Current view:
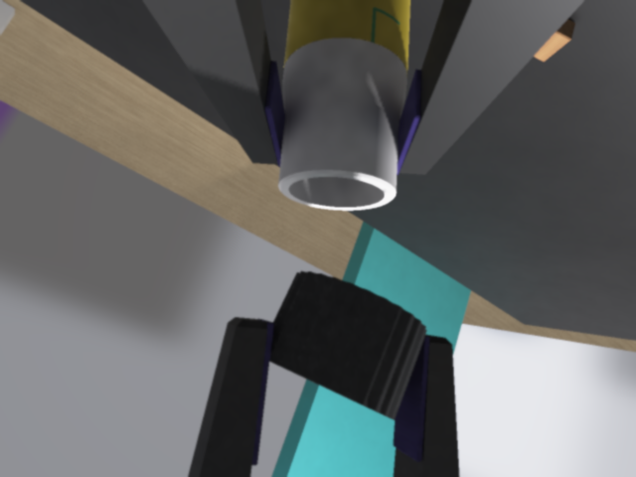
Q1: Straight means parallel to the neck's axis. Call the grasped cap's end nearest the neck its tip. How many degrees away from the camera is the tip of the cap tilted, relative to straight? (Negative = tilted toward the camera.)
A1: 7°
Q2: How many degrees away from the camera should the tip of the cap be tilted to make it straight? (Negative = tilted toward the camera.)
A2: -7°
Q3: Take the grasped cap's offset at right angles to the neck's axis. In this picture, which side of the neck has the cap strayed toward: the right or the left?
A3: It has strayed toward the right.
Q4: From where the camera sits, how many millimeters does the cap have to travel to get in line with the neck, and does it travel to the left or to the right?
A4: 7.1 mm, to the left
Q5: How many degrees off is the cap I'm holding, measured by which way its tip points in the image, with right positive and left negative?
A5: 19°
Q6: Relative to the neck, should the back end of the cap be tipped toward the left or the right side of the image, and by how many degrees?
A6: Toward the right side, 19 degrees
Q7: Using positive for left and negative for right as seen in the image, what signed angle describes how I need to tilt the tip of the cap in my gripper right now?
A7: 19°
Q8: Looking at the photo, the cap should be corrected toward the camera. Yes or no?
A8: Yes
